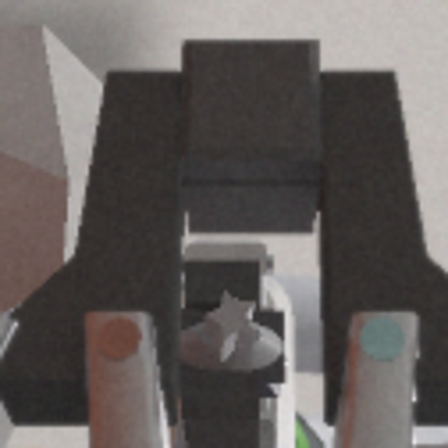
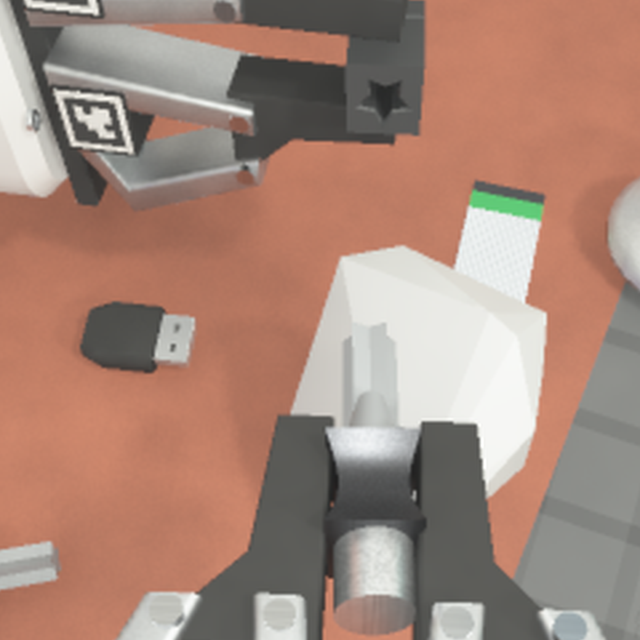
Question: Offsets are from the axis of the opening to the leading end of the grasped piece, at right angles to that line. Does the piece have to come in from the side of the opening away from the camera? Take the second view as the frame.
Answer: Yes
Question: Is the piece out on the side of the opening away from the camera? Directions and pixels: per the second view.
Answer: Yes
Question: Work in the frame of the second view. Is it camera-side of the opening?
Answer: No.
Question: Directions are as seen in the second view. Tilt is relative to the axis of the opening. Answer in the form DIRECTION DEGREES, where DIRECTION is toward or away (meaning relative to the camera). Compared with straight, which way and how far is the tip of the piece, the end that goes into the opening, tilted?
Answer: toward 3
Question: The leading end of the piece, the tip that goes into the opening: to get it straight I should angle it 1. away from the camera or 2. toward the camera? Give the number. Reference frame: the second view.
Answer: 1
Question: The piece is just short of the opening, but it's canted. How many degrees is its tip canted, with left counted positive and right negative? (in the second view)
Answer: +4°
